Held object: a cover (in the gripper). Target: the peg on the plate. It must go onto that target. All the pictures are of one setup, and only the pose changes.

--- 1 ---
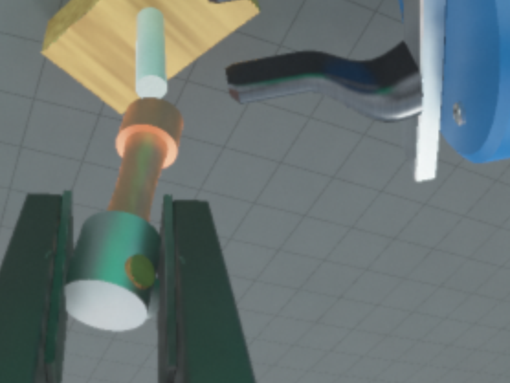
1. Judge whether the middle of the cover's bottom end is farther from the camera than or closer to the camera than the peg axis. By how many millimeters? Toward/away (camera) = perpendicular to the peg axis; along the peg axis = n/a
1.2 mm farther
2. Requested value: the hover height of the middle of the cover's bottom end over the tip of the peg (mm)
10.1

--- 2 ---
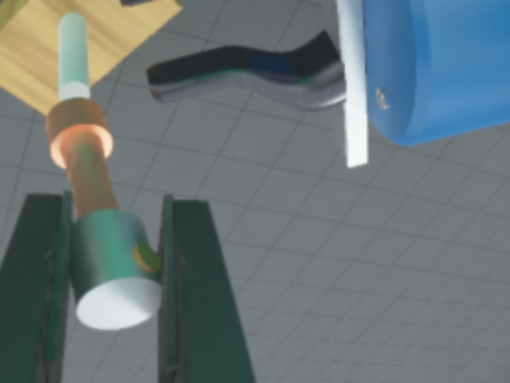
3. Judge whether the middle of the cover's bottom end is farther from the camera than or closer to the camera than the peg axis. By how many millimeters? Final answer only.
0.2 mm closer
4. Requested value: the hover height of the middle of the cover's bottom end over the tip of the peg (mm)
9.6

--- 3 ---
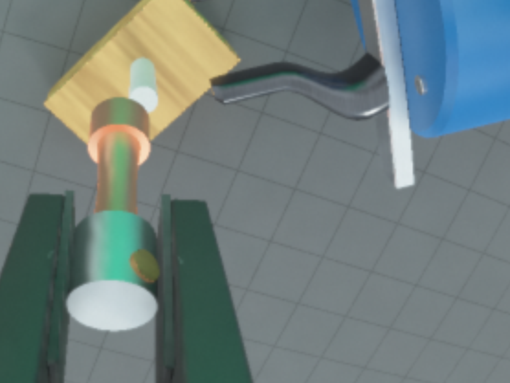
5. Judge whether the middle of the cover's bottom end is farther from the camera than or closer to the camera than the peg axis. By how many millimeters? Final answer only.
2.7 mm closer
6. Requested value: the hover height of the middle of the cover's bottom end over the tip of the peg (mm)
23.5

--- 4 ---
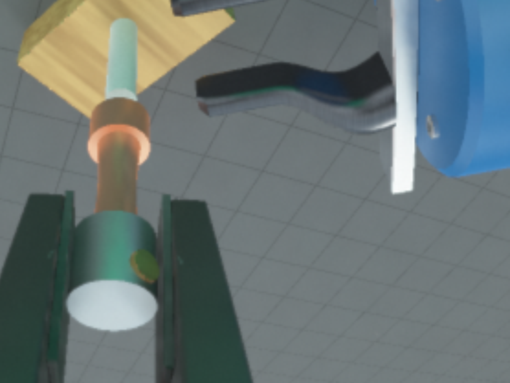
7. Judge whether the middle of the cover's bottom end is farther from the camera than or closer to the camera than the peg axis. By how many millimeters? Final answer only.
0.0 mm
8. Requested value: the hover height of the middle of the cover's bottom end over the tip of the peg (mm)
6.7

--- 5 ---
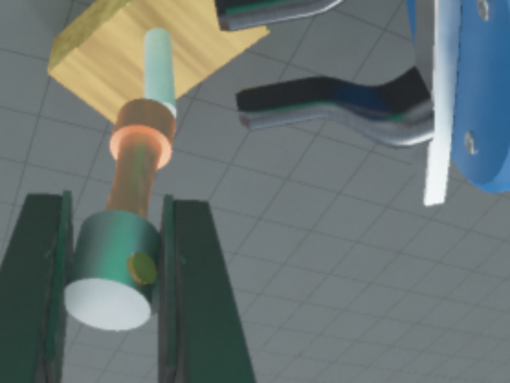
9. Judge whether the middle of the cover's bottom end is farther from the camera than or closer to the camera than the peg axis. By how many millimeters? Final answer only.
1.5 mm closer
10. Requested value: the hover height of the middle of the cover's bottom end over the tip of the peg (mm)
4.2

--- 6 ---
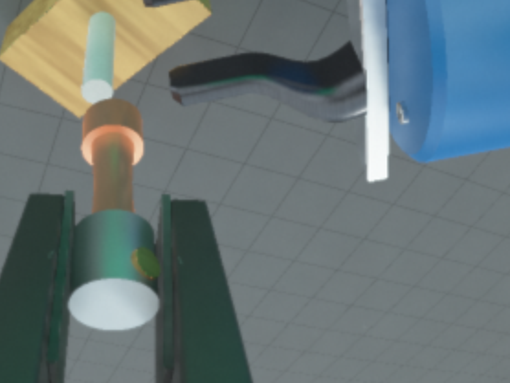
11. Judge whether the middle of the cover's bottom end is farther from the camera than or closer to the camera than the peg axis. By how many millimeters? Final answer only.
0.3 mm closer
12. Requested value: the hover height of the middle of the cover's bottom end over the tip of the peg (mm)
10.8

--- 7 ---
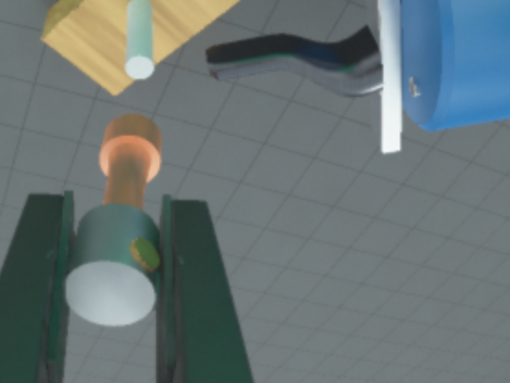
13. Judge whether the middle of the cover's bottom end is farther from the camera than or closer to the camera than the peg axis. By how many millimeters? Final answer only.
0.1 mm closer
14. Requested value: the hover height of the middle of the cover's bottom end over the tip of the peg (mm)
28.2

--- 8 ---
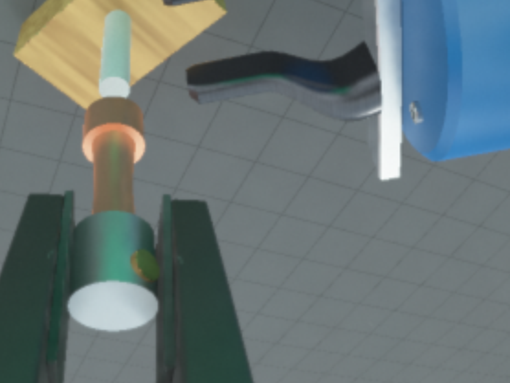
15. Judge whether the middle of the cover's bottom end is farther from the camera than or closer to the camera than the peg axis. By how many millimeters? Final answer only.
1.2 mm closer
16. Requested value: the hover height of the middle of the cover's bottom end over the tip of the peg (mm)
12.4
